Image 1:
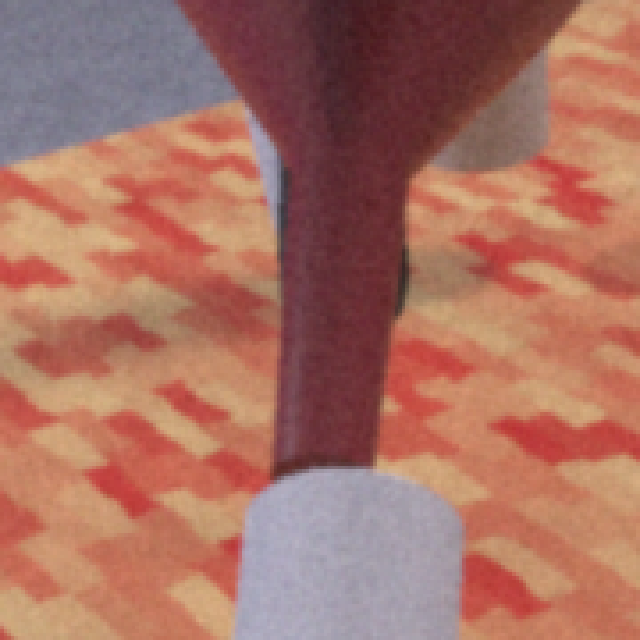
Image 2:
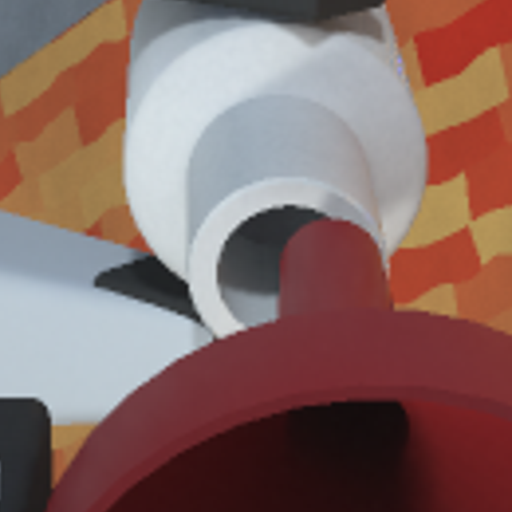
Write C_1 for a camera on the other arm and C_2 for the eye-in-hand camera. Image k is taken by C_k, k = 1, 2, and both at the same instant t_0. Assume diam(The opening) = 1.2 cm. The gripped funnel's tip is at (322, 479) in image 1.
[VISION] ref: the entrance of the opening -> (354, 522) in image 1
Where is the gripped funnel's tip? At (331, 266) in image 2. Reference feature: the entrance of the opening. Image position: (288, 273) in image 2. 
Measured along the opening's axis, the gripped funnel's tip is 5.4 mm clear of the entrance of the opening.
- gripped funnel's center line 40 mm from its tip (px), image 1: (360, 77)
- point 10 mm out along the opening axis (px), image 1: (363, 411)
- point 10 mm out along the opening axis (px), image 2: (294, 321)
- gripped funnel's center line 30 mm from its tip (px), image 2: (347, 434)
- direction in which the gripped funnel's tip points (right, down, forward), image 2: [-0.01, -0.35, 0.94]
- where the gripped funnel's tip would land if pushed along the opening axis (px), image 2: (327, 241)
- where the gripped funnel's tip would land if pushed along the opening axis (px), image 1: (316, 539)
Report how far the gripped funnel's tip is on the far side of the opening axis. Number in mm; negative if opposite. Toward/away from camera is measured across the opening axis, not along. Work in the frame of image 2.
-2.3
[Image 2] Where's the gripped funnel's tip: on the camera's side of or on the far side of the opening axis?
camera's side
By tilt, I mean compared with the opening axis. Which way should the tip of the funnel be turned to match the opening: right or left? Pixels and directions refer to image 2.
Left
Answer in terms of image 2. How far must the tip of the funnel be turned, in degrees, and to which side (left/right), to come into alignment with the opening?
2 degrees, left
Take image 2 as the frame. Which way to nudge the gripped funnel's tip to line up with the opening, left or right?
left
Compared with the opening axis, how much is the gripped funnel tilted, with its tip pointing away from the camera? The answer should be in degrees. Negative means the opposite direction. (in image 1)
2
